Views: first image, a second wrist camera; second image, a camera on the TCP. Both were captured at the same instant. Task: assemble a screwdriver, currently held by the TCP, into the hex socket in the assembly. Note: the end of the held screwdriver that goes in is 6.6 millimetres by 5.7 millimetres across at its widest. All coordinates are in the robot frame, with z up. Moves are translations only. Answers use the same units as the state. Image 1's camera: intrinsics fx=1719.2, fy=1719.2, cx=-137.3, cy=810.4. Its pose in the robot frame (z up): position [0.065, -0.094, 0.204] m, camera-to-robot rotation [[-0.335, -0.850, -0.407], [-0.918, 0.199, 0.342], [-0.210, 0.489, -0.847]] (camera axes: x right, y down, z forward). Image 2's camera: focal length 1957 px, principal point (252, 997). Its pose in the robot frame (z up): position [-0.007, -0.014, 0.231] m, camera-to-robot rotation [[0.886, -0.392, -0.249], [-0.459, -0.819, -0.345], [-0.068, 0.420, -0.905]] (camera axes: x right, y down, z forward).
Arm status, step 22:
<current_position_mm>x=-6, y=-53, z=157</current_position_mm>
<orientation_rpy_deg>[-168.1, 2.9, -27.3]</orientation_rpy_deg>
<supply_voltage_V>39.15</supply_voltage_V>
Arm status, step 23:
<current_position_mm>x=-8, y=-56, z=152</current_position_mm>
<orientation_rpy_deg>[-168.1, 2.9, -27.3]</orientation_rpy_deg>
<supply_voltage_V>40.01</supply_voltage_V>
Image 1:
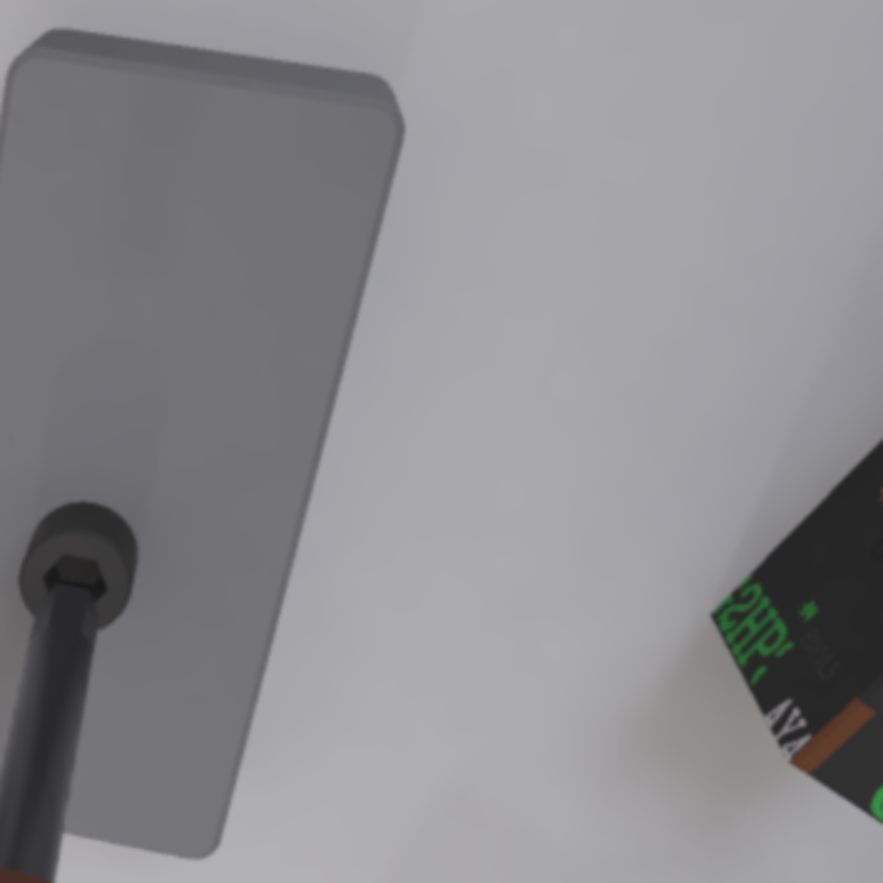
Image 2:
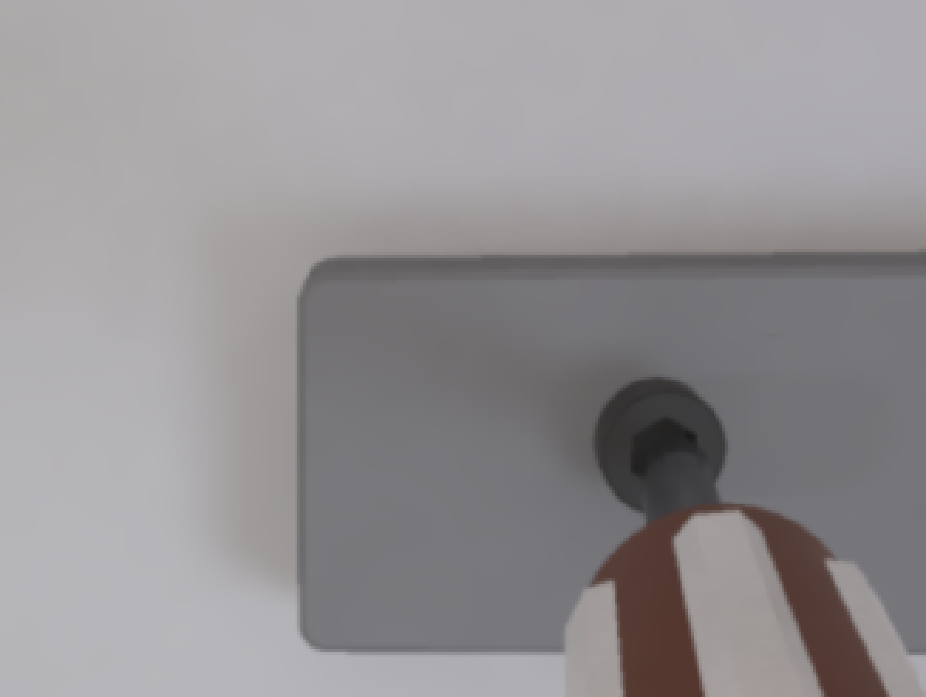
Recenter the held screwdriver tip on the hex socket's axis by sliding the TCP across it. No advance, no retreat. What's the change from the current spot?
x=0, y=0, z=0
